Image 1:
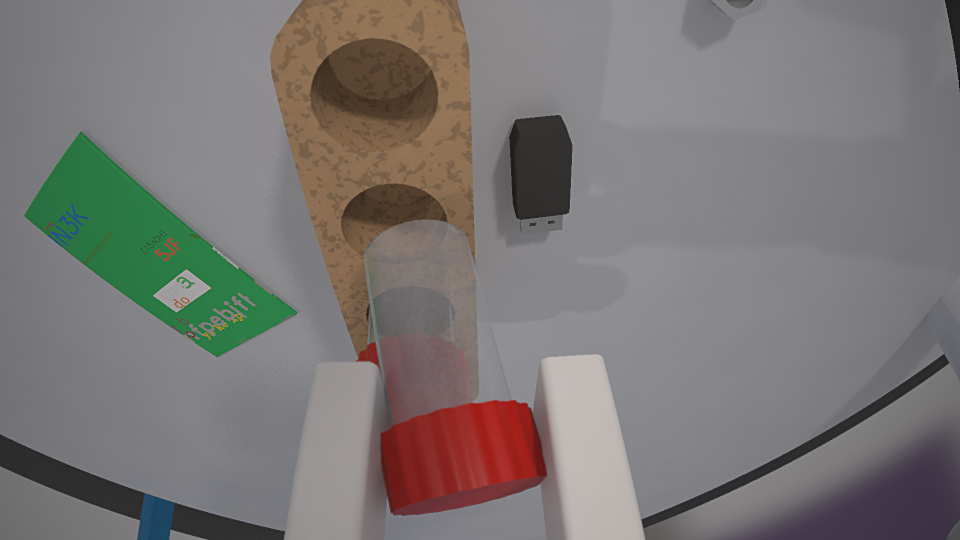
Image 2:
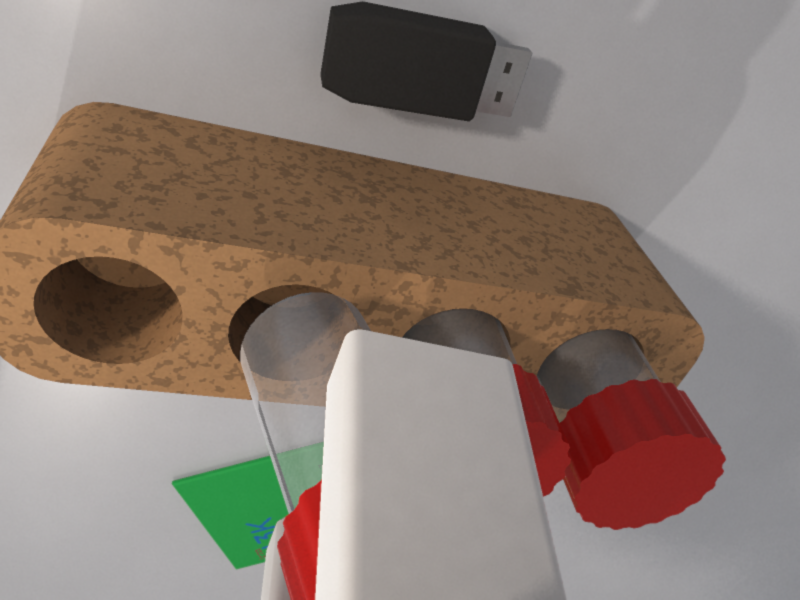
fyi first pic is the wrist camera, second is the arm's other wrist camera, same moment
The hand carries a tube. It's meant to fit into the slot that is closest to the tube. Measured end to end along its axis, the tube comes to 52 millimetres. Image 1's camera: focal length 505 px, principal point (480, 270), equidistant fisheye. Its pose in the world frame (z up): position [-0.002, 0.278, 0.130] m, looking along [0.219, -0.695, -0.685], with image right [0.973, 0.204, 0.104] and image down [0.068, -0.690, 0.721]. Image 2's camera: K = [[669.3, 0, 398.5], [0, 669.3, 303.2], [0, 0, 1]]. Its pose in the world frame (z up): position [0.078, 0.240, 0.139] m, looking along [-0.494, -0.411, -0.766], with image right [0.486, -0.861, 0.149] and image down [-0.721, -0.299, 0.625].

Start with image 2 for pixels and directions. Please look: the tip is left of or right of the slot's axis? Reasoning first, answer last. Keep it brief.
Tip at (304, 344), slot at (294, 335)
Gap along the axis ≈ 7.3 mm
Pushed straight in, it lands at (302, 317)
Its miss has a component of 9.2 px right
Scale that way ≈ 5.5 px/mm
Offset = 9.2 / 5.5 = 1.7 mm
Answer: right
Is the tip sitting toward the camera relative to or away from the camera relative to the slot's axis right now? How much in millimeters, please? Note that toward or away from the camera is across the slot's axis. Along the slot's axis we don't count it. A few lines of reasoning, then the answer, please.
Image 2: tip at (304, 344), slot at (294, 335)
Image 1: tip at (415, 249), slot at (394, 226)
Let g be the gap along the axis, d the offset away from image 2's camera, and s the offset to the right in image 2
s ≈ 1.7 mm
In image 2 it looks 1.6 mm out along the axis: 0.66 g + 0.75 d - 0.01 s = 1.6
In image 1 it looks 4.7 mm across the axis (right is positive): -0.93 d + 0.38 s = 4.7
Solving: g = 7.4 mm, d = -4.4 mm
Answer: toward, 4.4 mm
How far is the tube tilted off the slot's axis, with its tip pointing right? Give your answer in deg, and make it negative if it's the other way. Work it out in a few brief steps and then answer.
Tip at (304, 344)
10 mm back along its center line: (320, 379)
If it were straight, that would be at (306, 385)
The difference has a component of 14.1 px right
At about 6.22 px/mm, that's 14.1 / 6.22 = 2.3 mm
Its rear end leans asin(2.3 / 10) = 13° that way, so its tip points left
Answer: -13
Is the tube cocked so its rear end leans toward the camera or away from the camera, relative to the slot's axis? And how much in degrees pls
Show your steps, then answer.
Tip at (304, 344)
10 mm back along its center line: (320, 379)
If it were straight, that would be at (306, 385)
The difference has a component of 3.5 px toward the camera
At about 4.35 px/mm, that's 3.5 / 4.35 = 0.8 mm
Its rear end leans asin(0.8 / 10) = 5° that way, so its tip points away from the camera
Answer: toward, 5°
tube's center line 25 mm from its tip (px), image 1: (438, 357)
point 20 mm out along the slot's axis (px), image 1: (392, 294)
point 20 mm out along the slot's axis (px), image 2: (297, 417)
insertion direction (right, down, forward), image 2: [-0.15, -0.62, 0.77]
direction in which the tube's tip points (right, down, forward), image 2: [-0.37, -0.53, 0.76]
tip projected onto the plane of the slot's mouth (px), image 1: (415, 226)
